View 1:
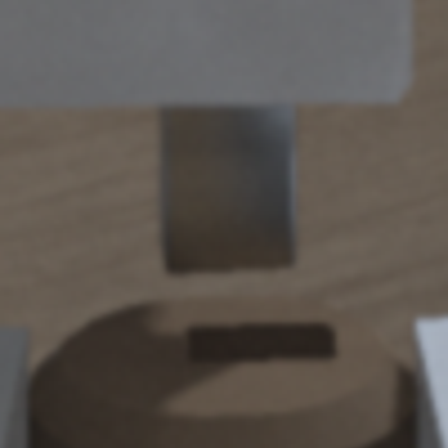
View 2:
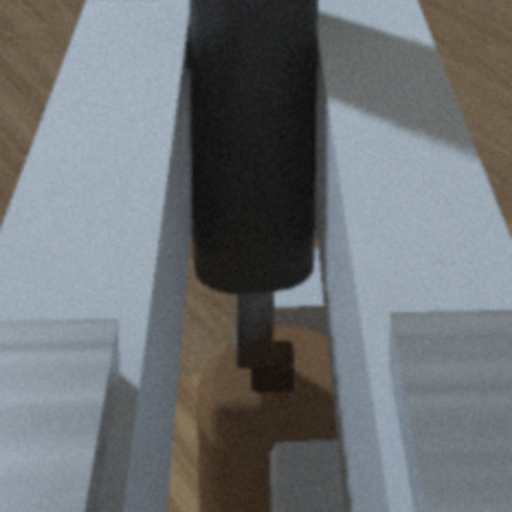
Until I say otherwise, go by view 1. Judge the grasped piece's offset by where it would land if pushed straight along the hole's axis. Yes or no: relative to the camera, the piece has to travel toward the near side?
Yes
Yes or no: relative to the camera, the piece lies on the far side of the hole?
Yes
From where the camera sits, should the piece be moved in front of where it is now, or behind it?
in front
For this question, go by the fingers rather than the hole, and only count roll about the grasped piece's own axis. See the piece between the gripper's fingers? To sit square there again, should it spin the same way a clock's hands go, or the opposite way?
It should spin the same way as a clock's hands, by 5°.
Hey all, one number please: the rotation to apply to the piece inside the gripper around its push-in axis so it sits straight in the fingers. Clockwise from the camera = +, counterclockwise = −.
5°
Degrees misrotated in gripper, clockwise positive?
-5°
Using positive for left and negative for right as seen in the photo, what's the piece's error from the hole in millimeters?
+1.4 mm
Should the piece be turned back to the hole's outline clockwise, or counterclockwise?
clockwise
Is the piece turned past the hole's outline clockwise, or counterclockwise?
counterclockwise
